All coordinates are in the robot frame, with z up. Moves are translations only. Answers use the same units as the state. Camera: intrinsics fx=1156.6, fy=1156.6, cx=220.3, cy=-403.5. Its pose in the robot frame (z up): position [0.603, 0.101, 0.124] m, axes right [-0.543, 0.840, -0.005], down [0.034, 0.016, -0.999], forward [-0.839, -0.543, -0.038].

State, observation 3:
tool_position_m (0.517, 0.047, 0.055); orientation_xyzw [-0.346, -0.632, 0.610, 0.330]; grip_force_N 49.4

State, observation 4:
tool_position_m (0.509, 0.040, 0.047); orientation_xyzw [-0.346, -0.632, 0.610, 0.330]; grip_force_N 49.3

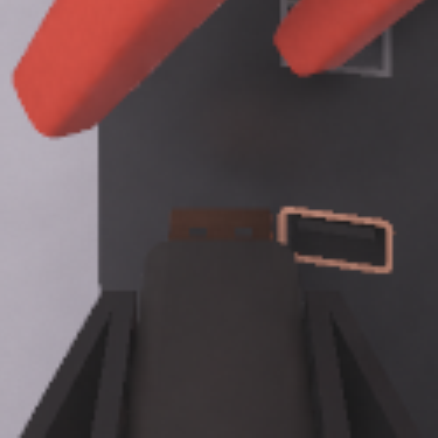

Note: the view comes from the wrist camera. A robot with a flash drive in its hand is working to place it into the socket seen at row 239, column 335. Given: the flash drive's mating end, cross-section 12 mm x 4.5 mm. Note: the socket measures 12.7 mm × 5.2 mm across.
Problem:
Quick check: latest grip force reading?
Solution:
49.3 N
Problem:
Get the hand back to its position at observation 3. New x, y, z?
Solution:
(0.517, 0.047, 0.055)
